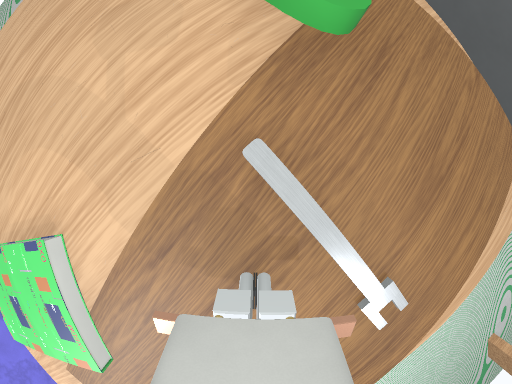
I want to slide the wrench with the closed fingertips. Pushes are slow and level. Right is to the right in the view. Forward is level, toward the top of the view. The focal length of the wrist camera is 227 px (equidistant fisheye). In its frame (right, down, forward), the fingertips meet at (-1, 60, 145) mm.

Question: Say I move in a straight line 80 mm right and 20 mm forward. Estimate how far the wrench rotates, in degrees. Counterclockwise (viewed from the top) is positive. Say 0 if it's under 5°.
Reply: 0

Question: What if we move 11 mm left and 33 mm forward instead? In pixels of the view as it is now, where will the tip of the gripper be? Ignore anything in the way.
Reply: (238, 235)

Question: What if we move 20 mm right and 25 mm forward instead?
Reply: (286, 247)
